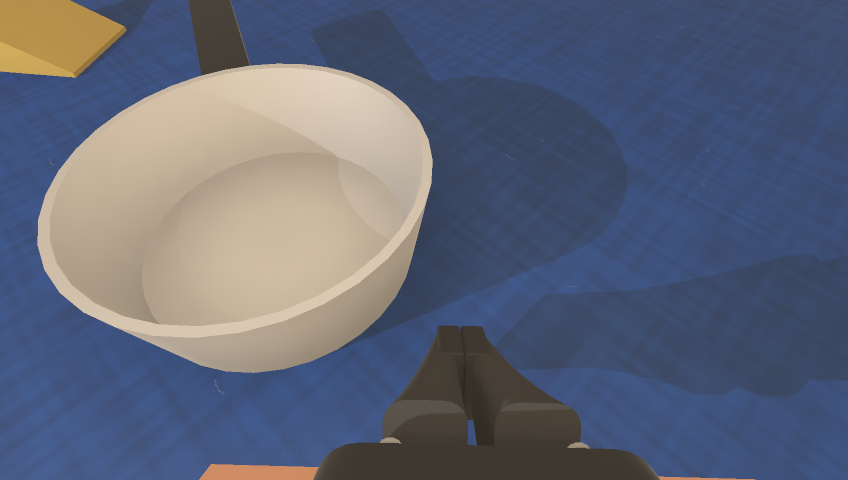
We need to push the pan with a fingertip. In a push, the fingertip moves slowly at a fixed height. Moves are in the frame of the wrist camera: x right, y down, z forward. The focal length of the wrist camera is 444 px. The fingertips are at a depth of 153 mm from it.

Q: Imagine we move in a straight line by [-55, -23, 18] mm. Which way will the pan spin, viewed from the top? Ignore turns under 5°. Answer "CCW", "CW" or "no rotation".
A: CW

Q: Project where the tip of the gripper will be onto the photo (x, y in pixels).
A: [313, 282]

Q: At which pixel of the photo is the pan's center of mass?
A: [266, 207]

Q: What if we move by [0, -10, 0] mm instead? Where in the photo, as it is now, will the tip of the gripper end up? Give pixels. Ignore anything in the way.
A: [459, 325]
